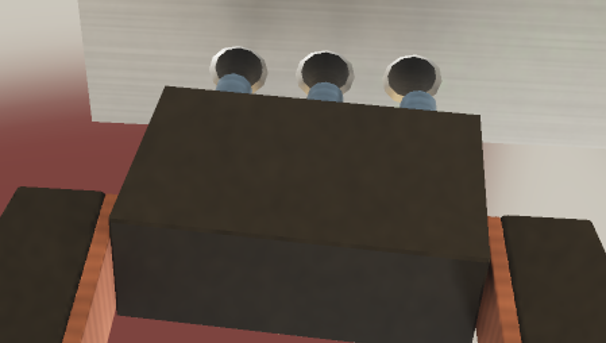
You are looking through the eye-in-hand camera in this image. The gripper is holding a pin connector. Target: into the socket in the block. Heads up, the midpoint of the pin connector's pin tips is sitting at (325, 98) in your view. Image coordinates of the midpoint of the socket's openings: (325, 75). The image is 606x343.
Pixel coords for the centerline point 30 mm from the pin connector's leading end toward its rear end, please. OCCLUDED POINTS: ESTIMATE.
(301, 241)
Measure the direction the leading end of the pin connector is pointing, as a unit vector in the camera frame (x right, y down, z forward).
[0.13, -0.60, 0.79]
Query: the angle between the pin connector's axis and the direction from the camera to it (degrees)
31°
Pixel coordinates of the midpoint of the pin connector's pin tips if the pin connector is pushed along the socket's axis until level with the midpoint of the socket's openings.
(326, 61)
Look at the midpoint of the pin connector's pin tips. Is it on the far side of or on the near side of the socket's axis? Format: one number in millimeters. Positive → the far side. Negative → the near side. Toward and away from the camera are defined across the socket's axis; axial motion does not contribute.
-2.3
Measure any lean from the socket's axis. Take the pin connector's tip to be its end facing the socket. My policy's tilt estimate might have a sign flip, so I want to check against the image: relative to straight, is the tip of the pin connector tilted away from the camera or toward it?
The tip is tilted away from the camera.
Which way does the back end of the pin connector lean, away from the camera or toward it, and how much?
Toward the camera, 4 degrees.
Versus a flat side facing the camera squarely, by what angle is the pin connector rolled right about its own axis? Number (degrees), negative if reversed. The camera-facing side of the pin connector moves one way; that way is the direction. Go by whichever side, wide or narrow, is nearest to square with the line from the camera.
-5
